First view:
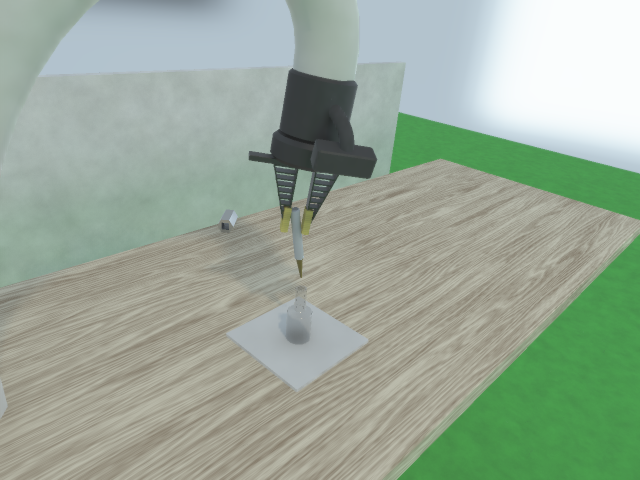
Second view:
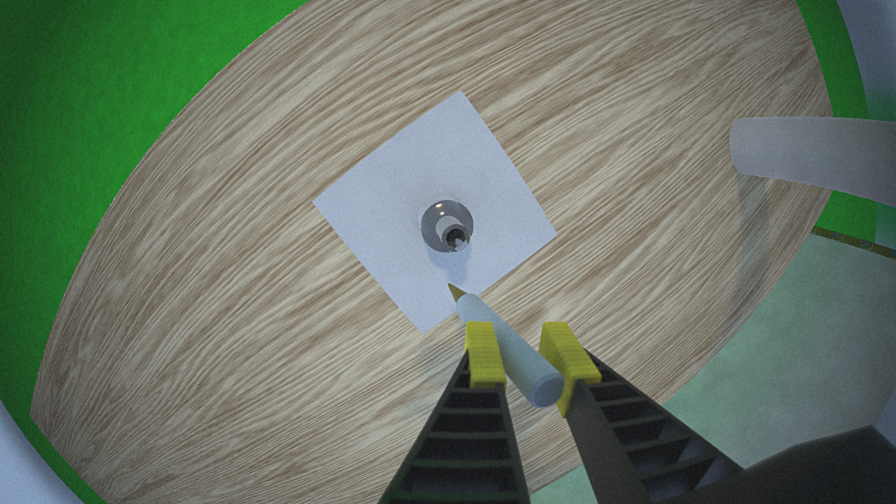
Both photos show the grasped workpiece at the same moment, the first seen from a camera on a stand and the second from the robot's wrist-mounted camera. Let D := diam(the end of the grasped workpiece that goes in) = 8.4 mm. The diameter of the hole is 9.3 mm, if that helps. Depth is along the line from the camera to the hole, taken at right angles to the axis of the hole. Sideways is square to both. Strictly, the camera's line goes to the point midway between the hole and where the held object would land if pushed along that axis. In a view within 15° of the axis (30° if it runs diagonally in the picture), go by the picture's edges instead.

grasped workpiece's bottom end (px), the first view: (301, 277)
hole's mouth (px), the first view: (301, 288)
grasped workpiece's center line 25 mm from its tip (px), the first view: (299, 260)
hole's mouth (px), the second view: (455, 238)
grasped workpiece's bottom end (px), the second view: (449, 284)
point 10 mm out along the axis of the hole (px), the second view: (459, 242)
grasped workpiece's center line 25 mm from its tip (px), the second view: (465, 302)
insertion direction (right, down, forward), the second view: [-0.13, -0.24, 0.96]
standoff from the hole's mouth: 0.4 mm
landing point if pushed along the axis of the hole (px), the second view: (449, 284)
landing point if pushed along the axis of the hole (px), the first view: (301, 278)
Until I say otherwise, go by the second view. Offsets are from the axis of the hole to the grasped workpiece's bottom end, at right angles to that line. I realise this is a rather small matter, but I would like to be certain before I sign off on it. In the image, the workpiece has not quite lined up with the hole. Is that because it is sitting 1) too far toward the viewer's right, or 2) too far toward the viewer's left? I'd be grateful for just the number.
2
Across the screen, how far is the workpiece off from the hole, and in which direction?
13.0 mm to the left
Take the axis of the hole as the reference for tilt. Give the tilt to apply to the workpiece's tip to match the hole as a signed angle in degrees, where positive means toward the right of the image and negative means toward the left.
+8°
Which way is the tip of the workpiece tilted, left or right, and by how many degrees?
Left, 8 degrees
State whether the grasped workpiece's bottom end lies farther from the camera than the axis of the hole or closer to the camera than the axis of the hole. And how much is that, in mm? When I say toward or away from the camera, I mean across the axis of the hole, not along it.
19.2 mm farther
